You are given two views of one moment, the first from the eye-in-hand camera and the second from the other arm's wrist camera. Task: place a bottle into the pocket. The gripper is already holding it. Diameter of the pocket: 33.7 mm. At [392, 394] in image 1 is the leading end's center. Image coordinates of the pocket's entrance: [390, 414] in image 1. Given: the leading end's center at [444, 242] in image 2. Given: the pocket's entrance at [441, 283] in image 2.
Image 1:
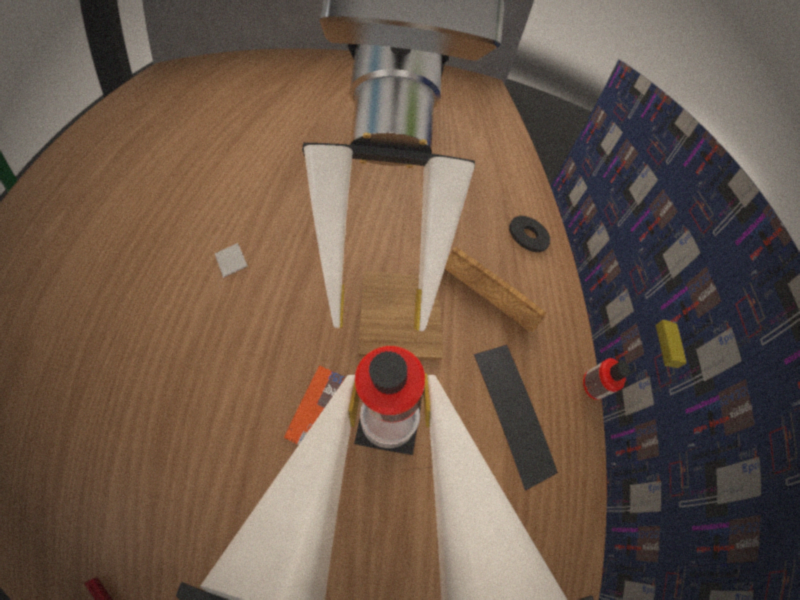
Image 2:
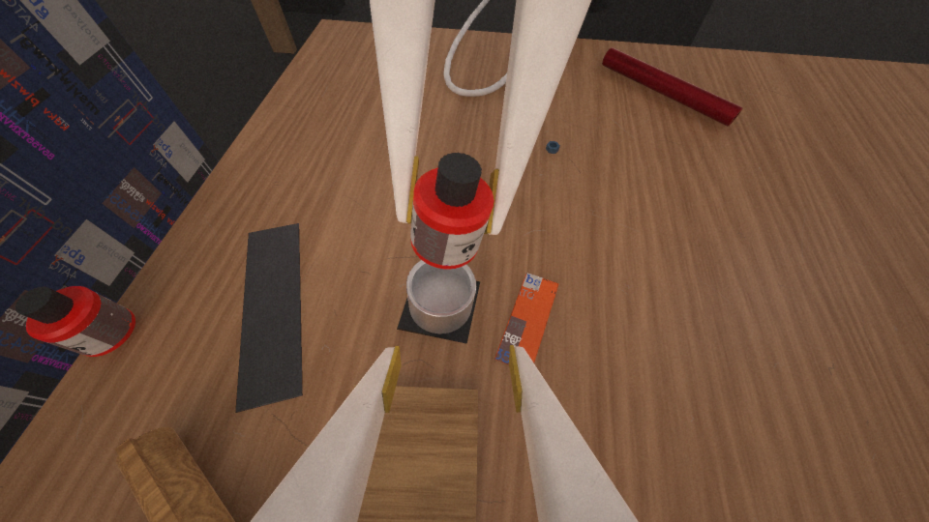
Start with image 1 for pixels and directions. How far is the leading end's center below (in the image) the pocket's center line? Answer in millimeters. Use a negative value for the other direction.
-2.1
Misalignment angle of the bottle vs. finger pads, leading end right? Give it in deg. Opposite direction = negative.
0.0
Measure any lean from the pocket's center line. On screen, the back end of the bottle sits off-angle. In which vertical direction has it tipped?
Down
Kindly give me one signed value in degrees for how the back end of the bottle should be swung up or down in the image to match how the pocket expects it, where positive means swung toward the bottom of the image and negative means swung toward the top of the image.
-2.3°
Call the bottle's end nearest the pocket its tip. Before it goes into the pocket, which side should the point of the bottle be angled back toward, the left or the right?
It should be angled back toward the left.
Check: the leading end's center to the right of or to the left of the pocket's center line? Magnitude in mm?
0.7 mm left
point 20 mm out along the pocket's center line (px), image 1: [391, 408]
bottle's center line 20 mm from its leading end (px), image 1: [390, 385]
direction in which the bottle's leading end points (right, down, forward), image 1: [0.02, 0.50, 0.87]
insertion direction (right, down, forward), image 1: [-0.07, 0.53, 0.85]
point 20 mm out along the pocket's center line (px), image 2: [442, 266]
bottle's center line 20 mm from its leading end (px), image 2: [450, 214]
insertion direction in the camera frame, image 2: [-0.07, 0.51, 0.86]
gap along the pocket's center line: 45.0 mm
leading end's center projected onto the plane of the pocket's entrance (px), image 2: [442, 287]
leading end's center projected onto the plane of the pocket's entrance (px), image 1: [389, 411]
